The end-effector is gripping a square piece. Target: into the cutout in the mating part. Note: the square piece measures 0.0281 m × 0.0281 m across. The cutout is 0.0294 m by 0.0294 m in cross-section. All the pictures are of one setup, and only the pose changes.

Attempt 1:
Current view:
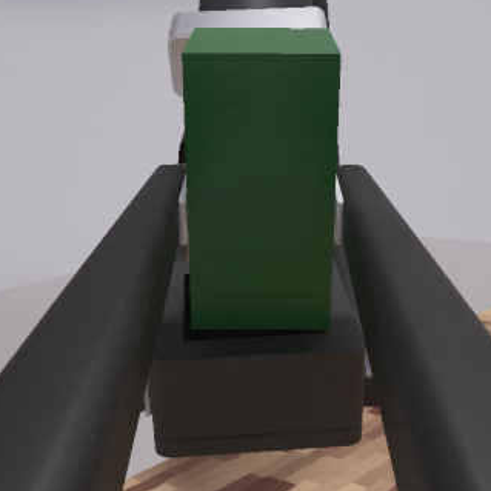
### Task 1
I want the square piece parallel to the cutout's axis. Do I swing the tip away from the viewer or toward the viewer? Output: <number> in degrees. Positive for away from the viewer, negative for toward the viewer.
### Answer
0
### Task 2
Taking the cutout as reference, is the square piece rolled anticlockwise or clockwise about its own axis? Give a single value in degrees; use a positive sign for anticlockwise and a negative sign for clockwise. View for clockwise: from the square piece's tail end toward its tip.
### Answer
-5
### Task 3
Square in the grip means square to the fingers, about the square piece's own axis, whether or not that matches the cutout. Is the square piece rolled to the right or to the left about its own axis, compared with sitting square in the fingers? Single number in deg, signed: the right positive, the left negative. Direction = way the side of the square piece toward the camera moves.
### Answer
0
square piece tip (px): [260, 296]
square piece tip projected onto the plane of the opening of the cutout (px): [260, 298]

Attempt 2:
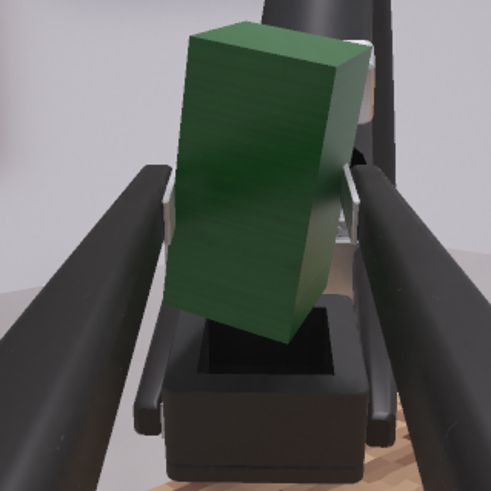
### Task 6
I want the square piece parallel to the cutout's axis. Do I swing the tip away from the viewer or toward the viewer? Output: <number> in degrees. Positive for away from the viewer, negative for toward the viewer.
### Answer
0
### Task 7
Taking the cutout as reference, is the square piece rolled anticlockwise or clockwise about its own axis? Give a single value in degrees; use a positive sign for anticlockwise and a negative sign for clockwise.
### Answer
-20
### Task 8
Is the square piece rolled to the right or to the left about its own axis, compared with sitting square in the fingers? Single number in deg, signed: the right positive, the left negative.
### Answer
-21
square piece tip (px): [248, 295]
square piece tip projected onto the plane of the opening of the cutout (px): [248, 344]

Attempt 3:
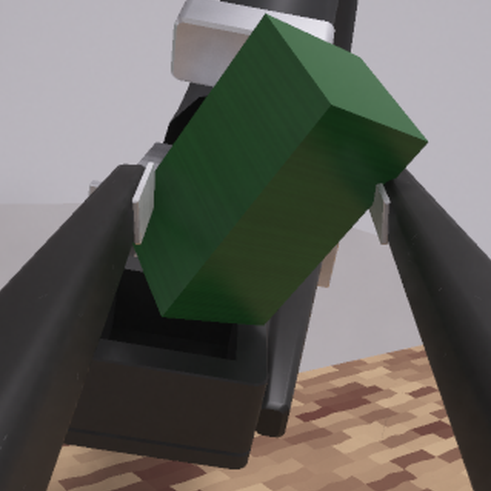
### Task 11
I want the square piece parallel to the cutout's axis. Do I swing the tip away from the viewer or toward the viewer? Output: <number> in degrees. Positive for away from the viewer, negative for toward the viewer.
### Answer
-7
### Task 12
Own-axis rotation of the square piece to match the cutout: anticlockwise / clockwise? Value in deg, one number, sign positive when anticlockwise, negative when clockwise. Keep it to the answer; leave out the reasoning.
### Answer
-32
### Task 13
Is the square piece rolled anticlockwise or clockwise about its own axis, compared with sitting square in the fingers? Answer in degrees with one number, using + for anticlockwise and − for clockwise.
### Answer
28
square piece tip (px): [193, 272]
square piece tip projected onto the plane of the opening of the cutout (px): [186, 307]

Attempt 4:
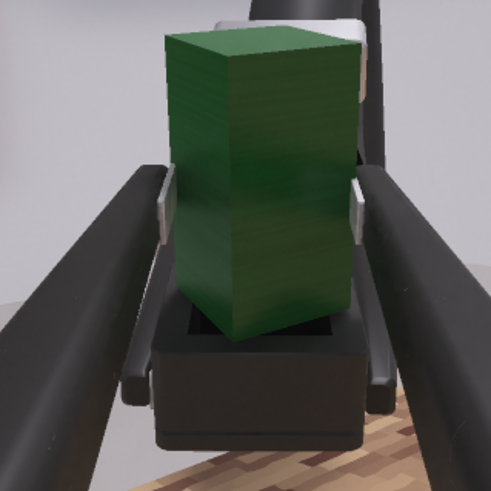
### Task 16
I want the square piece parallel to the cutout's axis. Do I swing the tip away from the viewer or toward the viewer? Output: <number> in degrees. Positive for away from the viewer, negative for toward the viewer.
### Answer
0
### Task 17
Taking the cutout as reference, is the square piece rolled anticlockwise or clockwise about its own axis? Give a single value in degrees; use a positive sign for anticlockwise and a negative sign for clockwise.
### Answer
29
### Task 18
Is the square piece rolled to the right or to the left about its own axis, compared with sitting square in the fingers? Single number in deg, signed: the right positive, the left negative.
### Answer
29
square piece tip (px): [260, 296]
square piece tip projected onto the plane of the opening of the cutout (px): [260, 300]

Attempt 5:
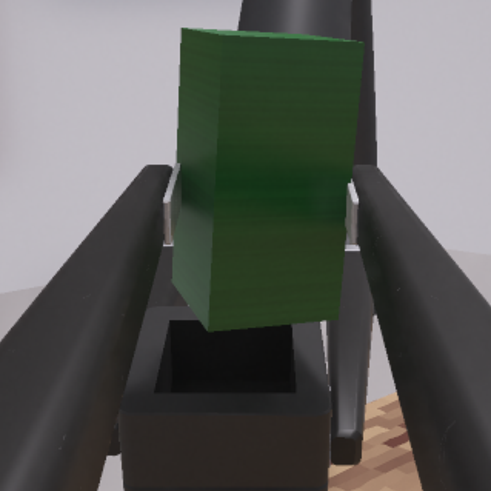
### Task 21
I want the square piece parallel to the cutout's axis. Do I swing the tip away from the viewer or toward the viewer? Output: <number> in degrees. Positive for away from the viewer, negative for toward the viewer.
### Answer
7
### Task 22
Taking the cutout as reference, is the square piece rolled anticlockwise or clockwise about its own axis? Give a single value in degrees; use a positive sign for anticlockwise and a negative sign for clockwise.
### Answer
20
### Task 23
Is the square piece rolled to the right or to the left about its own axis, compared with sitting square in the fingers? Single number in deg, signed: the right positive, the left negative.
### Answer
21
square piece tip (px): [251, 300]
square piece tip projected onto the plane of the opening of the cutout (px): [251, 354]

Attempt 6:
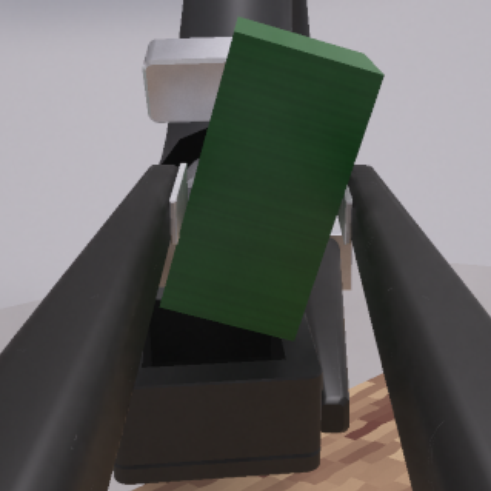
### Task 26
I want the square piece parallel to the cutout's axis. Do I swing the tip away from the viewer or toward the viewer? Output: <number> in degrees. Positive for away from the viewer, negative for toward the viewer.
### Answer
1
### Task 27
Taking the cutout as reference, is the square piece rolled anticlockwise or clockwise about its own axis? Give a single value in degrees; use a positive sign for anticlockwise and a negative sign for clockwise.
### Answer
-5
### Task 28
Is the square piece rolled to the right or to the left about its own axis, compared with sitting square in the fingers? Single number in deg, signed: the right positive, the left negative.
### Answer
0
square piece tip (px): [229, 294]
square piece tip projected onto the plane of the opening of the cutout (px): [230, 326]

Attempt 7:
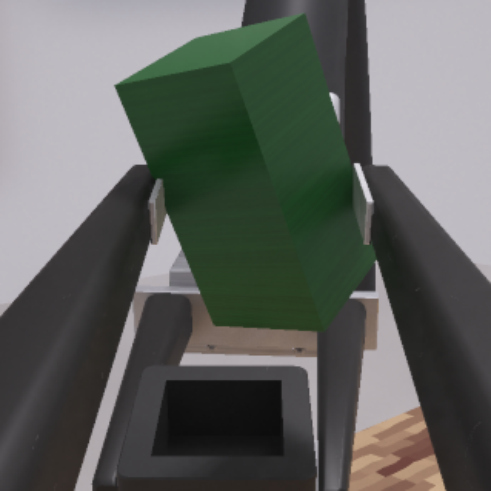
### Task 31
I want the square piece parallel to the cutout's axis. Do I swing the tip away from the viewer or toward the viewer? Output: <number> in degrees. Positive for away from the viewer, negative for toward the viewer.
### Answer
-1
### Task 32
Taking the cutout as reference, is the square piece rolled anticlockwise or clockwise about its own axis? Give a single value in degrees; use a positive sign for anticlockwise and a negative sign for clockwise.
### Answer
-32
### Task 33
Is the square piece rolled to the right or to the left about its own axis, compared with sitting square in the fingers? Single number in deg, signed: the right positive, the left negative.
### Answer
-31
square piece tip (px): [297, 290]
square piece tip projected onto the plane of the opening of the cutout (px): [294, 418]

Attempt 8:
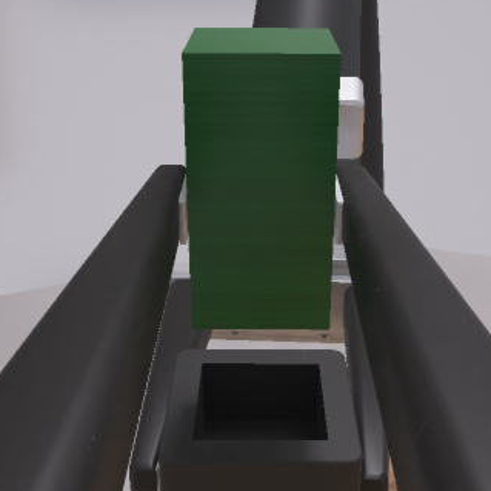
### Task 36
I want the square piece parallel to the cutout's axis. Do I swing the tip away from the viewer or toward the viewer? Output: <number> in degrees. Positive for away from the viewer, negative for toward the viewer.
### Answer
0
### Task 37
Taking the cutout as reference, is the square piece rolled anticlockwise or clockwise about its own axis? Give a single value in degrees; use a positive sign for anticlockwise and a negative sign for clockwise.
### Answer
0
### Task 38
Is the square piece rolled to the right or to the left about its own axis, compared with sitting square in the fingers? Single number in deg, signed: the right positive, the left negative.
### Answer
0
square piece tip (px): [260, 296]
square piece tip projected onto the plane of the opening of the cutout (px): [260, 399]
